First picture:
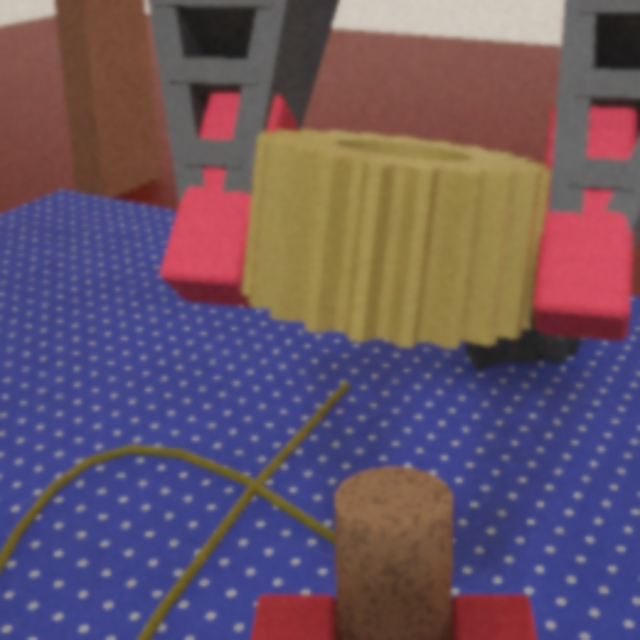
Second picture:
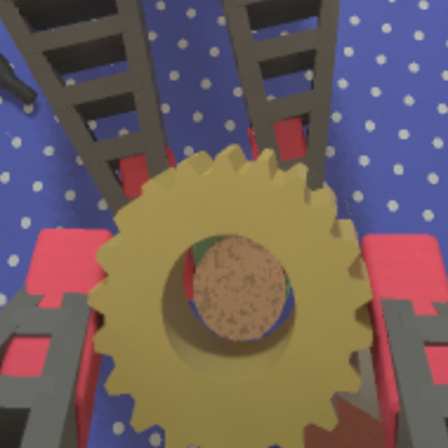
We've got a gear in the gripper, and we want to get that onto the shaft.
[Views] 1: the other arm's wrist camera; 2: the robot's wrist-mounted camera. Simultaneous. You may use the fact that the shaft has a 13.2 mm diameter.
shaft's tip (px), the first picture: [393, 497]
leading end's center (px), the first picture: [386, 301]
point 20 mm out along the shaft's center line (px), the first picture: [393, 327]
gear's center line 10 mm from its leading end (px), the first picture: [397, 206]
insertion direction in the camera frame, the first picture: [0.00, 0.98, 0.21]
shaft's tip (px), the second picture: [239, 287]
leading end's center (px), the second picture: [240, 276]
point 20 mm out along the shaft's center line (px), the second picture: [240, 299]
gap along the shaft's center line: 24.0 mm
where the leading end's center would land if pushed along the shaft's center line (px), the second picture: [240, 265]
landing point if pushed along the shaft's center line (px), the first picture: [387, 511]
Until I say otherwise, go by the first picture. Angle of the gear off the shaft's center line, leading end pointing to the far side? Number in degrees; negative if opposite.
-6
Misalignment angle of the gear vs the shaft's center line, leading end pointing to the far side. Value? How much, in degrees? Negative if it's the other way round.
-6
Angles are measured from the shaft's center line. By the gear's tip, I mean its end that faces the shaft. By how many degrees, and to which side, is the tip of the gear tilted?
7° to the left
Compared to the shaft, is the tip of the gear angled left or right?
Left.
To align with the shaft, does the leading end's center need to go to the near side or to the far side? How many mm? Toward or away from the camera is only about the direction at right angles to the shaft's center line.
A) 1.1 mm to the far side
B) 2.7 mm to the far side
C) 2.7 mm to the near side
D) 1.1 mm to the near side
B
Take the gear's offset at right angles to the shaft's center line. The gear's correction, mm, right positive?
0.7 mm
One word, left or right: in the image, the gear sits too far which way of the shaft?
left
